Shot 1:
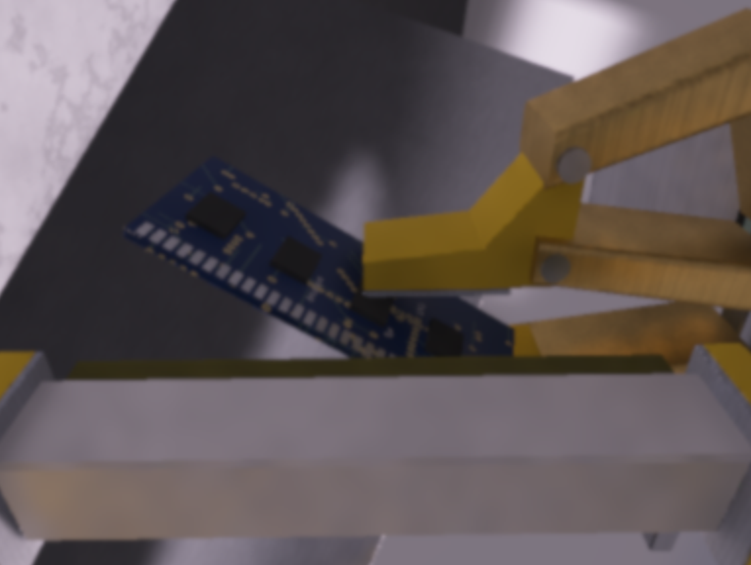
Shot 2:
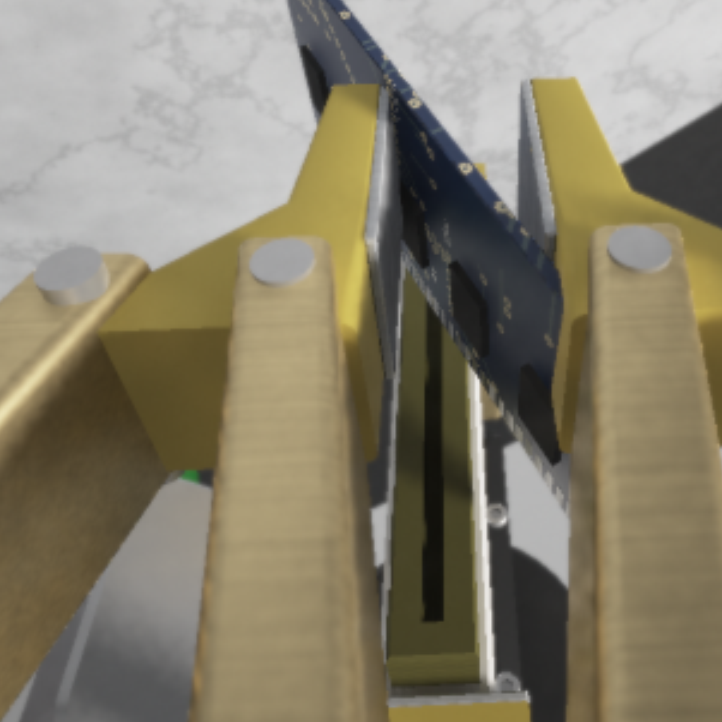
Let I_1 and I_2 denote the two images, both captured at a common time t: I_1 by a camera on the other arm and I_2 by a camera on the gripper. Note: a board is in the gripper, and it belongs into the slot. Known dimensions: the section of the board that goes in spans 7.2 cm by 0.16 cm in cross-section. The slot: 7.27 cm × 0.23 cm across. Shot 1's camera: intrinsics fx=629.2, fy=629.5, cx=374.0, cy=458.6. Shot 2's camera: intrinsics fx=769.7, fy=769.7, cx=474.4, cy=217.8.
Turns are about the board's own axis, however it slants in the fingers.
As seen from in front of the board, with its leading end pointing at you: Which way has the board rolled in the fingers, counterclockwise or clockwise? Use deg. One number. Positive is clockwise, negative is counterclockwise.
+28
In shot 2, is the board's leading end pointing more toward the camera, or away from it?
Away
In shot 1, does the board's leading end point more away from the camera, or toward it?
Toward
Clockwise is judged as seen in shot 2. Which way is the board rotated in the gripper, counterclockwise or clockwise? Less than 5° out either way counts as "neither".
Counterclockwise
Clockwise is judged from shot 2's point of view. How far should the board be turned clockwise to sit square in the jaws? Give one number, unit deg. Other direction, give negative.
+28
